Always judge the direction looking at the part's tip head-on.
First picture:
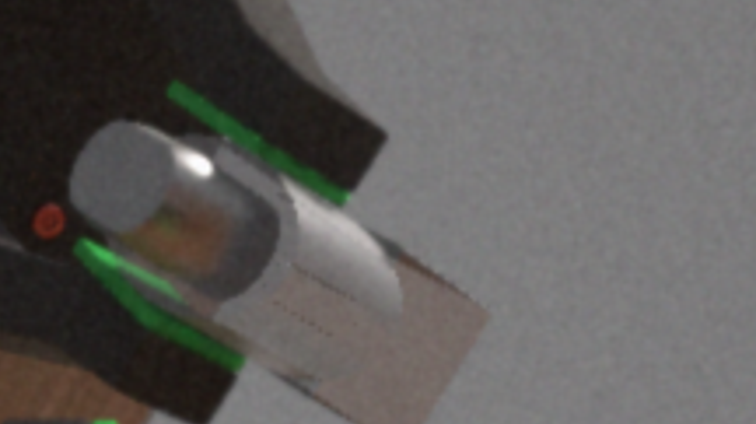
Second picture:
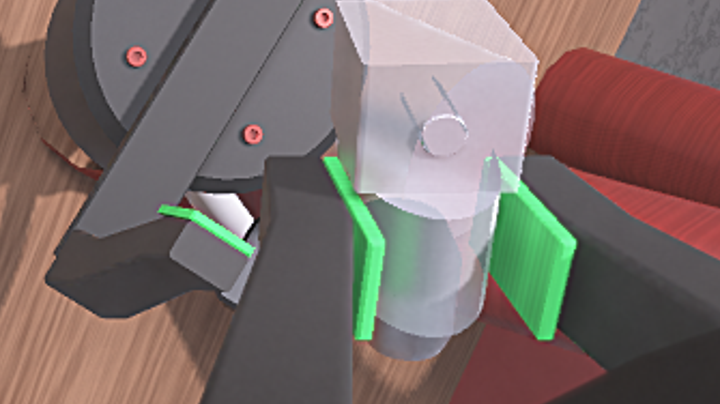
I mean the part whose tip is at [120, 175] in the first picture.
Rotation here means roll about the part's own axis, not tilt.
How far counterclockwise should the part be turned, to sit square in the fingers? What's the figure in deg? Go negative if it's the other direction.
-5
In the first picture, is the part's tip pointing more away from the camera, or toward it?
toward
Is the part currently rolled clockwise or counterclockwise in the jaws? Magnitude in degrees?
5° counterclockwise
